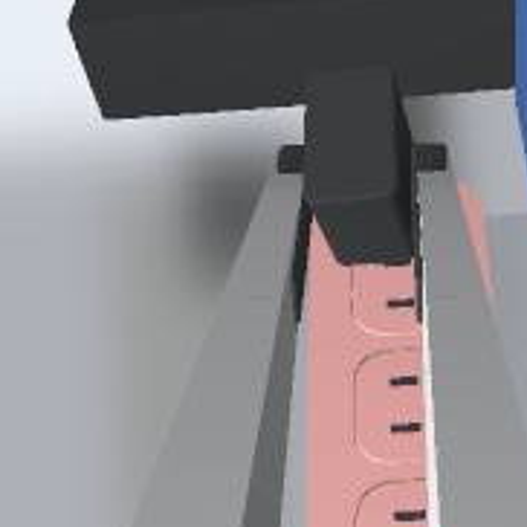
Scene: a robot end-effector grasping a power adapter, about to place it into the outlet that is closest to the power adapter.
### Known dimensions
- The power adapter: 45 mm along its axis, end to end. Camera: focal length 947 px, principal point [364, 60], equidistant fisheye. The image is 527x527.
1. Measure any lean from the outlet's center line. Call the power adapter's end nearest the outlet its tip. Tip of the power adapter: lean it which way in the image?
Left
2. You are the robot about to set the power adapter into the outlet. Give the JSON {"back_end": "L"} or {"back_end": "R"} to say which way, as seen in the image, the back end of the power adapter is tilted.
{"back_end": "L"}
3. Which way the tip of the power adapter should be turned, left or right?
It should be turned to the left.
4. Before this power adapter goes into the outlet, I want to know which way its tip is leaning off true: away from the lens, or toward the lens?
Away from the lens
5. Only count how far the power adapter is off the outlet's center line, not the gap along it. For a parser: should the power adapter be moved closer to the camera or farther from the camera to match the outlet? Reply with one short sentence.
It should be moved farther from the camera.
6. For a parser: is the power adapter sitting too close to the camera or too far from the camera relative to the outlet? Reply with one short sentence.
It is too close to the camera.
